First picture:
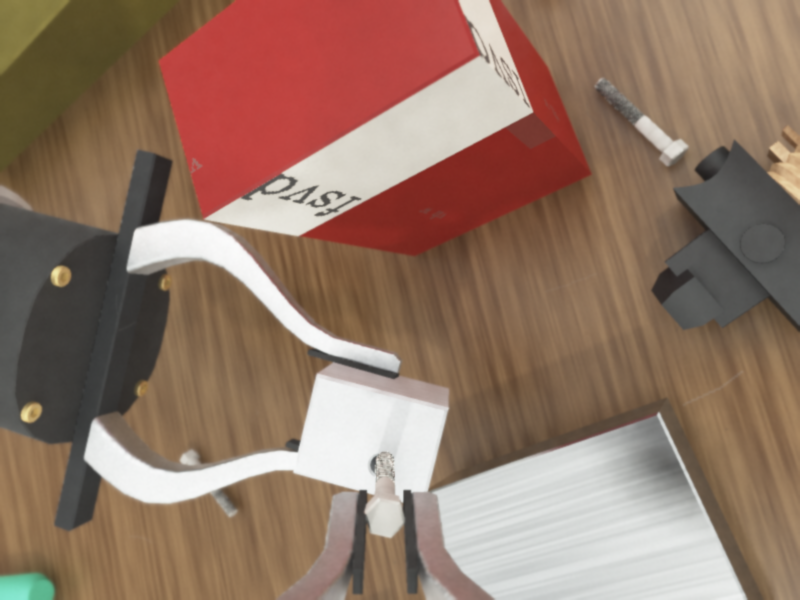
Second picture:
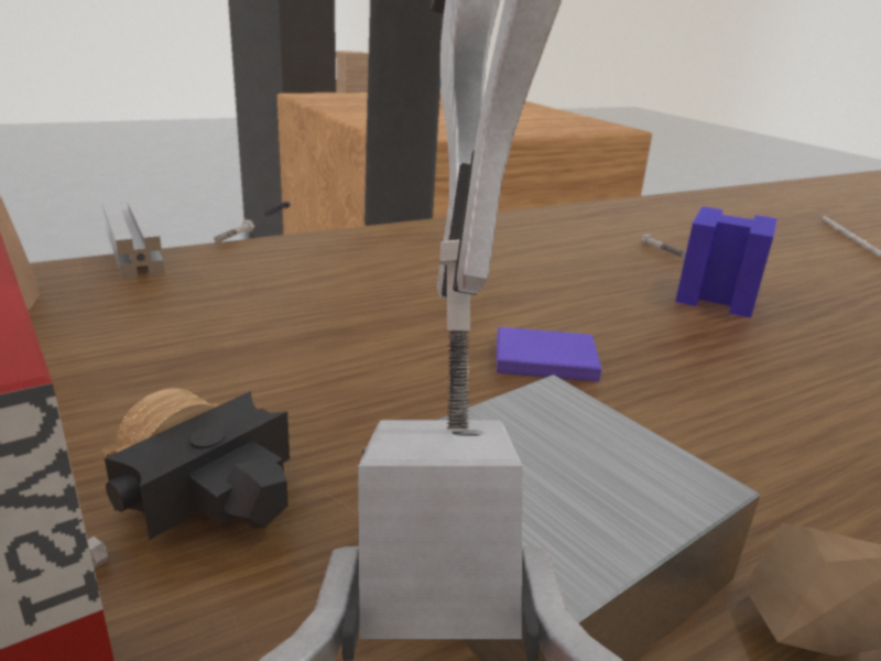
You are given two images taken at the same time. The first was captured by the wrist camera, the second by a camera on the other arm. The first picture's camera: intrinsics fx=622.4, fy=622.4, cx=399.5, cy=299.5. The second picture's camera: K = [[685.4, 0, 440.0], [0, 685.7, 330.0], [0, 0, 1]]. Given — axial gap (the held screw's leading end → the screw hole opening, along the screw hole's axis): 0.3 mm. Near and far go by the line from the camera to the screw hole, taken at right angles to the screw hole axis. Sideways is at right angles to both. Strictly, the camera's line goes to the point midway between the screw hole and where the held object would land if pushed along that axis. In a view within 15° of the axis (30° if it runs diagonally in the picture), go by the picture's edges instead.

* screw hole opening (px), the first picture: (379, 465)
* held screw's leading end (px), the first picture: (385, 459)
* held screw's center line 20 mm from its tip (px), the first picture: (385, 493)
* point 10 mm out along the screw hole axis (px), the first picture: (374, 480)
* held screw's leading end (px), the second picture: (458, 430)
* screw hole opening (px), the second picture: (468, 432)
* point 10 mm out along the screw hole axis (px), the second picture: (468, 372)
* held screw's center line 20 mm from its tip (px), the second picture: (458, 310)
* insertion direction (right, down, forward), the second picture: [0.00, 1.00, 0.06]
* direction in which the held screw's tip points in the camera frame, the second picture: [0.00, 1.00, -0.05]
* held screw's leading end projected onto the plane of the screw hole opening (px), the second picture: (458, 431)
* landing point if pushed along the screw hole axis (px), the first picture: (385, 459)

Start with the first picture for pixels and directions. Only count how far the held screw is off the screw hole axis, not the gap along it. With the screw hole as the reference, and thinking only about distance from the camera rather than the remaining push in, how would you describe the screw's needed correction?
Further from the camera

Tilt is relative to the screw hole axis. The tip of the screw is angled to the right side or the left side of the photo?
It is angled to the left side.

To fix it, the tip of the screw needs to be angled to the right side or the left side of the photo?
It needs to be angled to the right side.

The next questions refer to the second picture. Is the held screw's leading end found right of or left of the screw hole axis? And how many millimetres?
1.7 mm left

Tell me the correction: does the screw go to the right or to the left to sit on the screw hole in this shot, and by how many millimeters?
To the right, 1.7 millimeters
